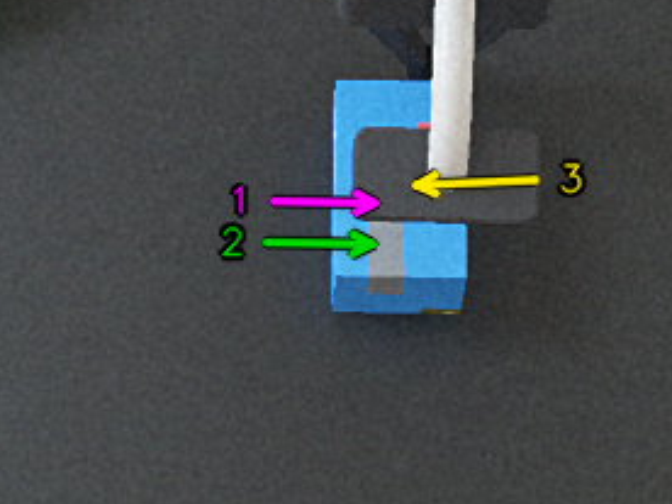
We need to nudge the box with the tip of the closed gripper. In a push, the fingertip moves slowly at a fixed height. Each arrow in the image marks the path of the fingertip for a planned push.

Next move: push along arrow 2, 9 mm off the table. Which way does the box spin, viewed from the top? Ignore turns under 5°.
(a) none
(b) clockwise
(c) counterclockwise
c
